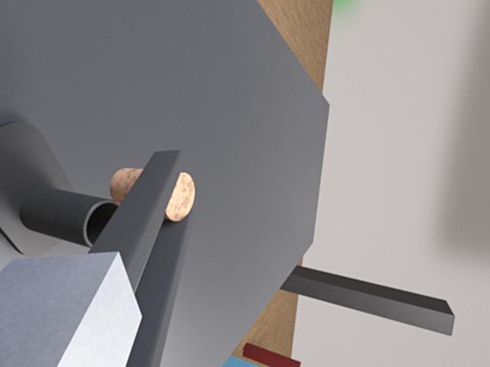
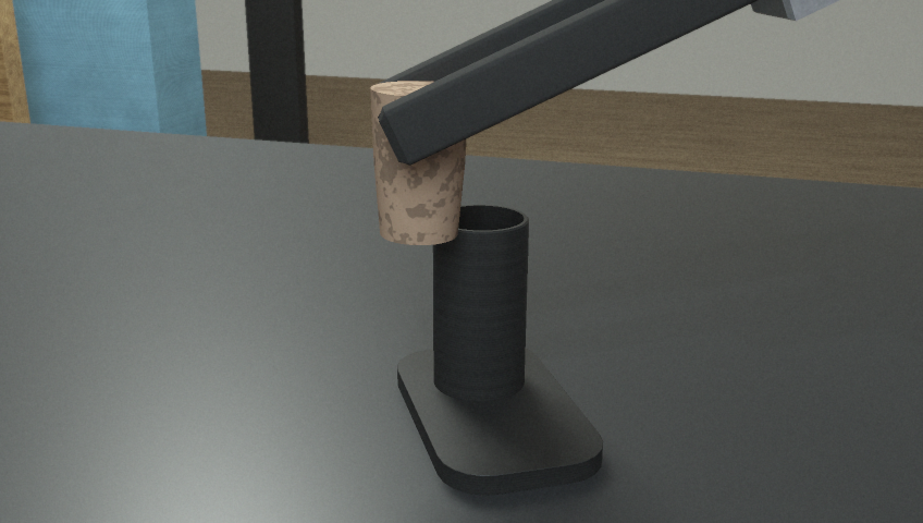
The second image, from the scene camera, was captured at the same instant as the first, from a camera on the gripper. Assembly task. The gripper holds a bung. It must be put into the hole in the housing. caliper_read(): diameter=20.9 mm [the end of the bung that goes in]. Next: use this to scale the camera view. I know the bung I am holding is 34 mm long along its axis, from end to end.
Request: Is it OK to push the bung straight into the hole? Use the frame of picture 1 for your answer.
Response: No. Move the bung 19.9 mm toward the bottom of the picture and 4.8 mm toward the viewer. Then guide it straight in.
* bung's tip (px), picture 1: [124, 186]
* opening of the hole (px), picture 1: [105, 224]
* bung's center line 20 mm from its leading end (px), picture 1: [156, 192]
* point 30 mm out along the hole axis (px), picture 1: [156, 237]
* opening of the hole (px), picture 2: [480, 217]
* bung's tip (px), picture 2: [419, 233]
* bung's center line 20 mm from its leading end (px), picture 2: [419, 149]
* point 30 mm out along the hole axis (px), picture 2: [482, 97]
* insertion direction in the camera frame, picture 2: [0.00, 0.94, 0.33]
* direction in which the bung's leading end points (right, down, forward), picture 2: [-0.02, 0.94, 0.33]
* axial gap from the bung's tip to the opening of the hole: 0.3 mm
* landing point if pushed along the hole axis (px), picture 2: [419, 234]
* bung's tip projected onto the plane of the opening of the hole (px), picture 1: [124, 186]
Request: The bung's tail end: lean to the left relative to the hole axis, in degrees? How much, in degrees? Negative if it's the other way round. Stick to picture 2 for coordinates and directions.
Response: -1
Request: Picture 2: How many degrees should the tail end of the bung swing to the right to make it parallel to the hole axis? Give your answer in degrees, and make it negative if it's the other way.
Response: -1
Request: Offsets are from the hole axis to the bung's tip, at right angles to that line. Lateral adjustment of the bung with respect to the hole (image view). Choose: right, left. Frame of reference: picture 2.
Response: Right
